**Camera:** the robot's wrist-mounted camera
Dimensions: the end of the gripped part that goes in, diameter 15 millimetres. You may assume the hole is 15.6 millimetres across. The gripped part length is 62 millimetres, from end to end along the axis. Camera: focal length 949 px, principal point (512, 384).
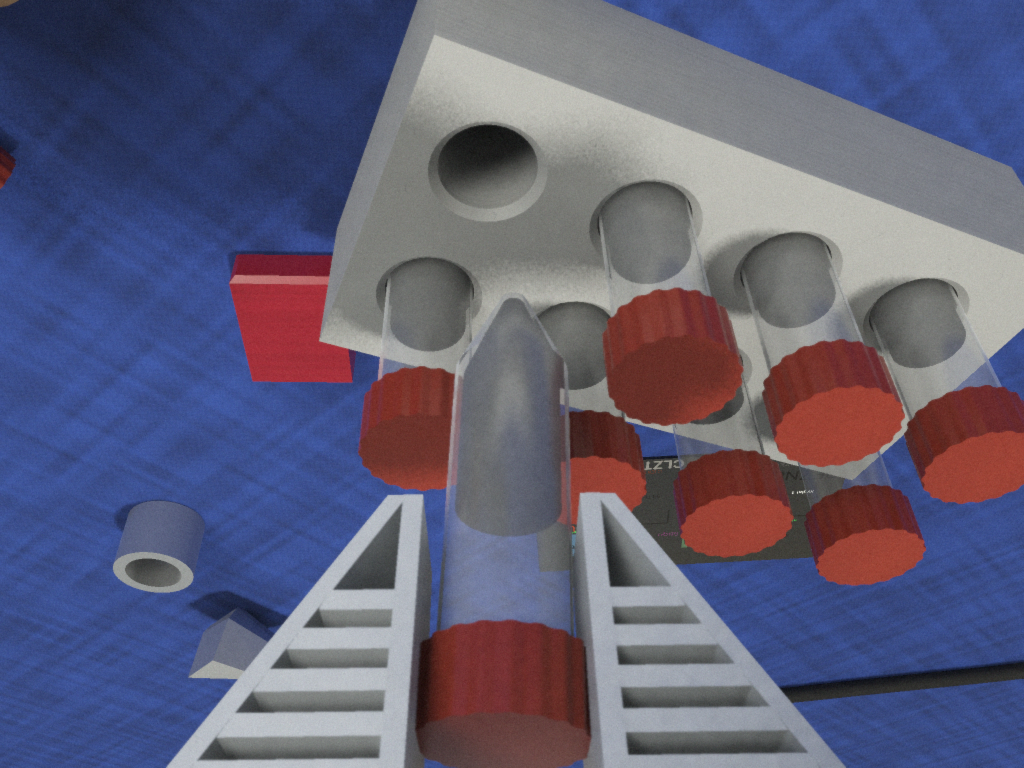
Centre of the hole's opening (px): (487, 173)
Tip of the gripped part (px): (513, 301)
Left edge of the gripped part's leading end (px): (500, 301)
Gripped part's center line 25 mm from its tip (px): (509, 445)
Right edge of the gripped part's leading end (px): (526, 301)
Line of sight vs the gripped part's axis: 46.2°
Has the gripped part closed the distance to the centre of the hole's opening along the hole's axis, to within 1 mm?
No
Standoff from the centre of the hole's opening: 23.5 mm
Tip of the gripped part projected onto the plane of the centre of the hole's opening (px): (509, 200)
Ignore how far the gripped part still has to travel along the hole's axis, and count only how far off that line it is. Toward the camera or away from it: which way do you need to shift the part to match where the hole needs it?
Toward
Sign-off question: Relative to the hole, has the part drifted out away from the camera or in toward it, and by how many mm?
Out away from the camera, 5.2 mm
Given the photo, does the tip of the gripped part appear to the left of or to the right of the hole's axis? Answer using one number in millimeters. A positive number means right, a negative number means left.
+3.3
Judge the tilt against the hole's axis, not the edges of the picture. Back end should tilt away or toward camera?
toward
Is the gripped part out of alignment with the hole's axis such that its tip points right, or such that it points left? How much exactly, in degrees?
2.5° right
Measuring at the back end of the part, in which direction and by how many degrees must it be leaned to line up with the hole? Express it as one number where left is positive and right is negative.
-2.5°
